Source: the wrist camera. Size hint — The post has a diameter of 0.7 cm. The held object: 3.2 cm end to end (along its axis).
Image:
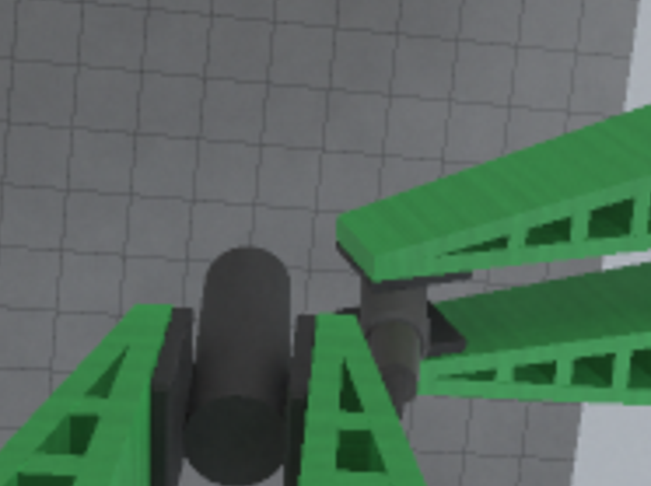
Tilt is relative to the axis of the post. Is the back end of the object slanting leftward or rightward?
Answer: It slants rightward.

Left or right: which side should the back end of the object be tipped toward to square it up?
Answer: Left

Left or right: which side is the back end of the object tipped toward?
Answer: Right

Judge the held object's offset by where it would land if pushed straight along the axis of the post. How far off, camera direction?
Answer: 16.5 mm too close to the camera.

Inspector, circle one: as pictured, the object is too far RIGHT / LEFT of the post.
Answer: Left

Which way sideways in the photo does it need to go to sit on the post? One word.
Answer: right

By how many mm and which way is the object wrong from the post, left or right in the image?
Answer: 18.8 mm left
